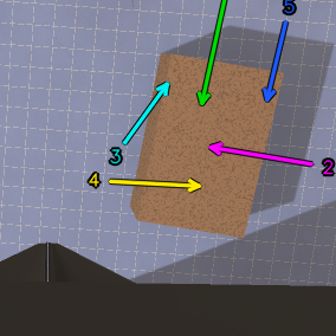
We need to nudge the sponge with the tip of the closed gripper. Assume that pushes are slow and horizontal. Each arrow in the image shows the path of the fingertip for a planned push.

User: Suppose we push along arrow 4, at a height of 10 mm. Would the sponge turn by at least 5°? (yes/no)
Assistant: yes
